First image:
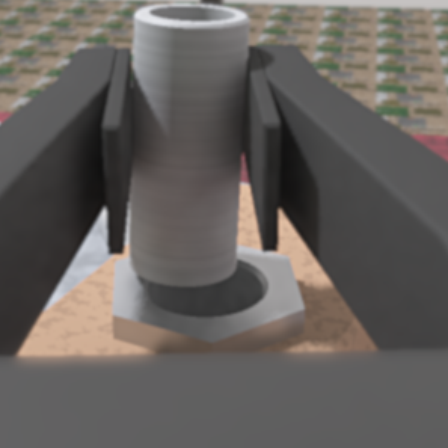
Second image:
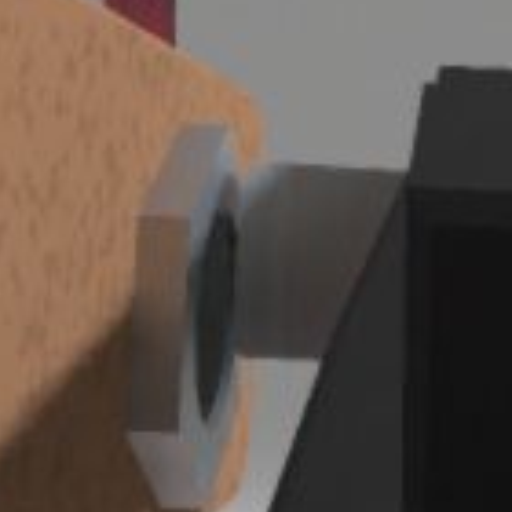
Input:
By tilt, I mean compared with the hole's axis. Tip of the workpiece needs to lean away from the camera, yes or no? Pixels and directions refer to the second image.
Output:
Yes

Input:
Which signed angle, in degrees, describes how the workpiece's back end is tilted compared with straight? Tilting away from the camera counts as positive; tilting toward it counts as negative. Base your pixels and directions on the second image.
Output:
+4°

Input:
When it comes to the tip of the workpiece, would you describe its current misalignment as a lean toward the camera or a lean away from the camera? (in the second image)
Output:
Toward

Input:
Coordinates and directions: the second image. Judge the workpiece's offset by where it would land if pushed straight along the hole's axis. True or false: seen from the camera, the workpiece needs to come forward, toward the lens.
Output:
True

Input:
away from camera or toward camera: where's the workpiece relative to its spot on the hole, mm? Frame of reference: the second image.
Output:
away from camera, 1.9 mm

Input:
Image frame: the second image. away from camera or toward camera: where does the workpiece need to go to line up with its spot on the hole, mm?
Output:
toward camera, 1.9 mm

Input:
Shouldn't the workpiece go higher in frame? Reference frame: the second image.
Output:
No

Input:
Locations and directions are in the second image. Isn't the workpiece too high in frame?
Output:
Yes
